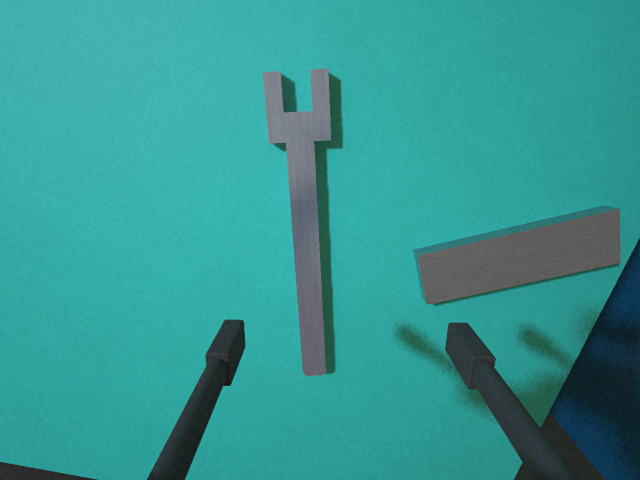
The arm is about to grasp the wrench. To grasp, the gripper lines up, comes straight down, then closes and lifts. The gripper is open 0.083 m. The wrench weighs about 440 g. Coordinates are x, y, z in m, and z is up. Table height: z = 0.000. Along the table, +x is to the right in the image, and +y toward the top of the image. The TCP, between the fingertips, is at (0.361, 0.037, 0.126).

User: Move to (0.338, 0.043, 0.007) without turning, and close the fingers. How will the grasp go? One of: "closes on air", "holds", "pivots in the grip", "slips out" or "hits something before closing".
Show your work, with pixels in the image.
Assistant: Open fingertips: (249, 240) and (360, 241)
Their height above the table: 0.007 m
Way in: clear.
The fingers overlap it by 0.004 m from their tips.
Width at the pads: 0.019 m
Once gripped, the pads press on it head-on.
Weight: about 440 g
Center of mass: (305, 226), 0.011 m horizontally from the middle of where it's gripped
The pads can hold that.
Answer: holds

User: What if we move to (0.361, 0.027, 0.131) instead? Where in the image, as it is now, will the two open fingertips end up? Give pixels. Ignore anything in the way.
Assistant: (243, 363) and (448, 366)

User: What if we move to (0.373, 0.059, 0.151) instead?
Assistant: (258, 317) and (516, 320)
